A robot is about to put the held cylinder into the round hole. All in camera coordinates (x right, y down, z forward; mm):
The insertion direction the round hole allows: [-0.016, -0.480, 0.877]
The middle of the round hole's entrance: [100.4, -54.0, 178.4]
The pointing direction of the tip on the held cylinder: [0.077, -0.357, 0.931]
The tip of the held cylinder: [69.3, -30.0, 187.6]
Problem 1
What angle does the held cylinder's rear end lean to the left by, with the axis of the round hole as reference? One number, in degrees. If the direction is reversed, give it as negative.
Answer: 5
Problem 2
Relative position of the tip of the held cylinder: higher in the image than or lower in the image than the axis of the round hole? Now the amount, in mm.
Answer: Lower, 25.5 mm
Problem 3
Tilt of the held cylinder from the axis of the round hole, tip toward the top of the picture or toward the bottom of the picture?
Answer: Down
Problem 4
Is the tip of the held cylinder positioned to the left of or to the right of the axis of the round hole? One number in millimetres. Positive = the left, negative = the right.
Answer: 31.1
